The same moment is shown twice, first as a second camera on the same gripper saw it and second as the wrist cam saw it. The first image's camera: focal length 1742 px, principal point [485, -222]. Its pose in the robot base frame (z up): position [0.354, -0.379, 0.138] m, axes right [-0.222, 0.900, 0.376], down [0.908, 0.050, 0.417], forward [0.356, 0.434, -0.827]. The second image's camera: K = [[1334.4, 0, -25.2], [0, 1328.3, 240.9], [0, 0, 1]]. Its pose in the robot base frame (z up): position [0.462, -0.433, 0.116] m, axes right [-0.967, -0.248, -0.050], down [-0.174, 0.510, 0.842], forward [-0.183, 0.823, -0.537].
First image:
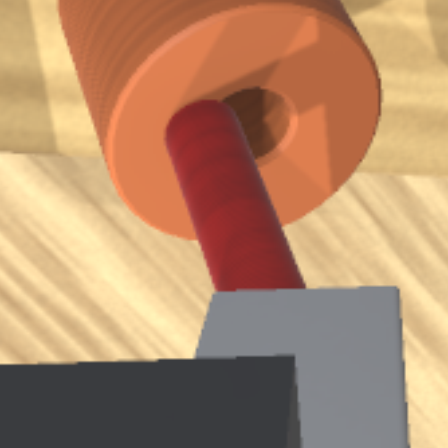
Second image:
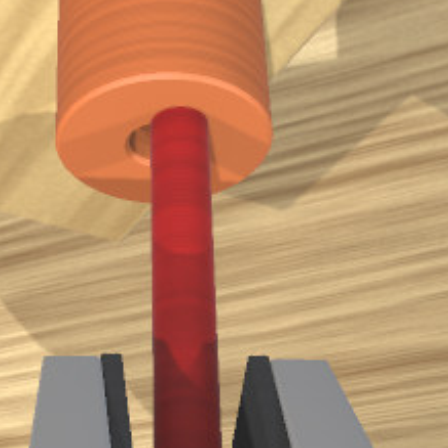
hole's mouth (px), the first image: [249, 129]
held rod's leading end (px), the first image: [201, 131]
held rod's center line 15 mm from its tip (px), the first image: [255, 274]
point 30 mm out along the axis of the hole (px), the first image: [389, 438]
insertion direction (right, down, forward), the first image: [-0.38, -0.42, 0.83]
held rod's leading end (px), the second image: [179, 125]
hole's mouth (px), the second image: [163, 145]
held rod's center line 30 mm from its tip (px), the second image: [187, 421]
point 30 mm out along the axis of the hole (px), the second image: [172, 439]
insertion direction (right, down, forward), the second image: [0.05, -0.84, 0.54]
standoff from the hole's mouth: 0 mm
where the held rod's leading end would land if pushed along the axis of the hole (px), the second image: [179, 123]
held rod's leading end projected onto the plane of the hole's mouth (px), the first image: [200, 129]
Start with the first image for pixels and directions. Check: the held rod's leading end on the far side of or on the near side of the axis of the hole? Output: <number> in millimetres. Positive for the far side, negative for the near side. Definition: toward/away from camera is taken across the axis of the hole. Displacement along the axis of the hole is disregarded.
-2
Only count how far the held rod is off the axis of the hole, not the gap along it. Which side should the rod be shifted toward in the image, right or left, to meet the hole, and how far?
Right, 3 mm
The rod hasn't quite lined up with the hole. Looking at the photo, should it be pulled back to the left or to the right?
It should be pulled back to the right.
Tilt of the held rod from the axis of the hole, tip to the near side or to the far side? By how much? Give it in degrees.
near side, 1°
